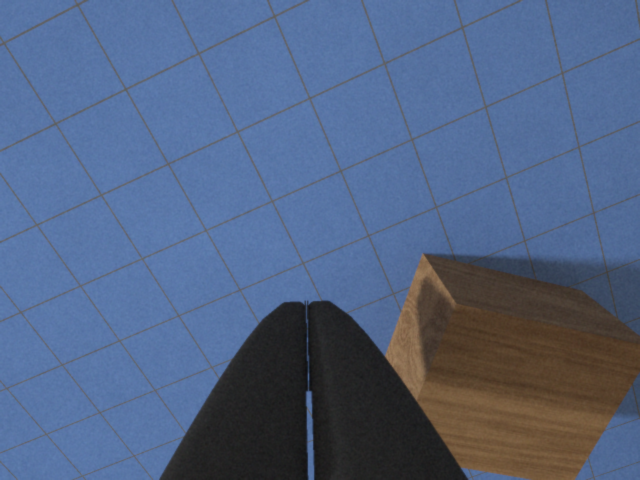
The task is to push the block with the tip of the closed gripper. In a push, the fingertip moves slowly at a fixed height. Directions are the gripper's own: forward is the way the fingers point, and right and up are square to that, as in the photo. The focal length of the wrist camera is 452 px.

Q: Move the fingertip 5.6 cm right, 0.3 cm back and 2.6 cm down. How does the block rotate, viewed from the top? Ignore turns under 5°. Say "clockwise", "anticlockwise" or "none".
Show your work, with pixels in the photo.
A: The push goes from (306, 312) to (465, 372).
In the photo, it goes mostly right.
The center of mass is at (494, 366). Projected to the push's height, it's at (509, 389).
The push's line passes through the center of mass.
Pushing right, through the center of mass, slides it with almost no turn.
Answer: none
